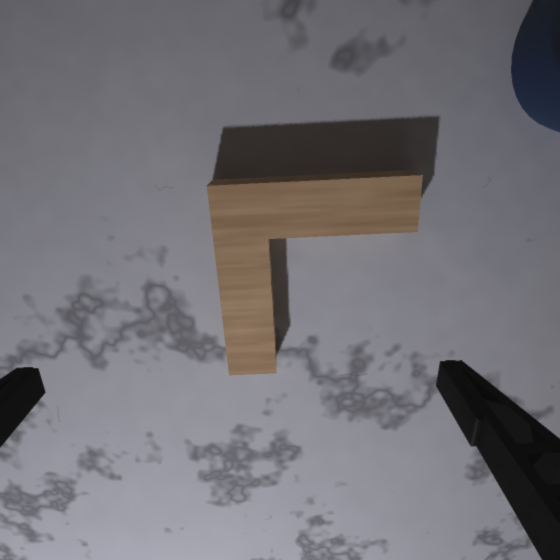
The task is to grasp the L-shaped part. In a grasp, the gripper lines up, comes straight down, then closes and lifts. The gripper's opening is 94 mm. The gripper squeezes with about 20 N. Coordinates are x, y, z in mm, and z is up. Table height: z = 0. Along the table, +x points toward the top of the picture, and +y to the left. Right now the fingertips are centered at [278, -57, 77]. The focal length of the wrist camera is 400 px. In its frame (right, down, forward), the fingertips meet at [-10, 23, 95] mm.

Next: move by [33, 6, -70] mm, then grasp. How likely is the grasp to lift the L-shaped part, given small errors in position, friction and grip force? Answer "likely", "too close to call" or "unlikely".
unlikely

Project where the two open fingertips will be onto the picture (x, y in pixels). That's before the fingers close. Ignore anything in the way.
[108, 186] and [364, 182]

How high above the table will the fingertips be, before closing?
7 mm

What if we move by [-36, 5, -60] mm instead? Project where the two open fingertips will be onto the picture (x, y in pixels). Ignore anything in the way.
[128, 361] and [358, 357]

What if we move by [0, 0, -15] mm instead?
[71, 346] and [416, 340]
